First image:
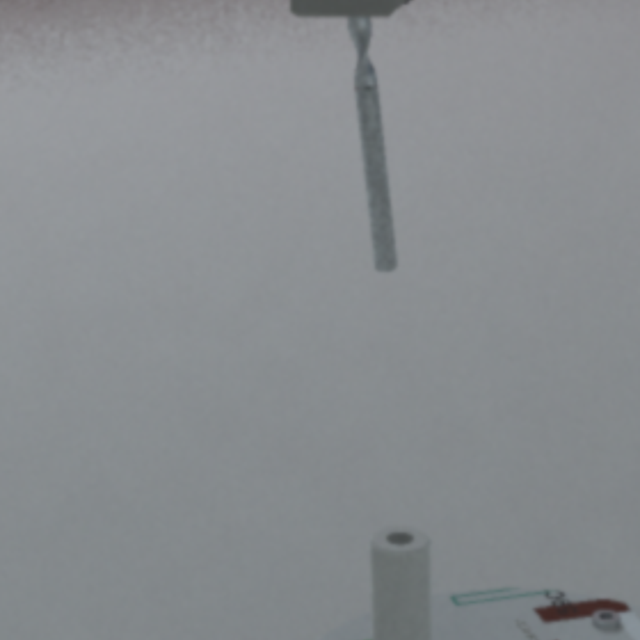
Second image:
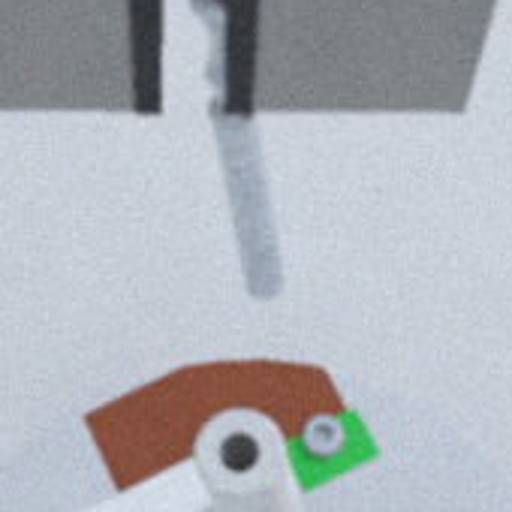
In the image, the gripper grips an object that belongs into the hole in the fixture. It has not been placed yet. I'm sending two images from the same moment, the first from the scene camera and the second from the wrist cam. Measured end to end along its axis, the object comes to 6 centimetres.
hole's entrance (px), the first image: (399, 538)
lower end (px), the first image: (386, 269)
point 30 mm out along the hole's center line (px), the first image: (395, 348)
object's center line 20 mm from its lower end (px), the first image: (371, 134)
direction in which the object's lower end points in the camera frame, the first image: [0.17, 0.94, 0.31]
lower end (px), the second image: (265, 283)
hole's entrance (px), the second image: (239, 452)
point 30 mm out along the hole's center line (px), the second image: (204, 350)
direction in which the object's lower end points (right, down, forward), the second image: [0.14, 0.53, 0.84]
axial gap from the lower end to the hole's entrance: 39.7 mm
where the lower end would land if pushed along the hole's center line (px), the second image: (299, 431)
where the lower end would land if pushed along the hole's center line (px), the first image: (392, 519)

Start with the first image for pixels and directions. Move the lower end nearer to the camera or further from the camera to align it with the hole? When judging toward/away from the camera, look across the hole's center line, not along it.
nearer

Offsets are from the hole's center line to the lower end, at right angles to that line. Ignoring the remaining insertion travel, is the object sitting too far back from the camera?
Yes.

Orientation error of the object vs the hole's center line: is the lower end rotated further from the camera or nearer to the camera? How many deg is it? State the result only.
1° nearer

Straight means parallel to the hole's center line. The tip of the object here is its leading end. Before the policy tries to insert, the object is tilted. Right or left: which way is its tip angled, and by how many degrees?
Right, 5 degrees
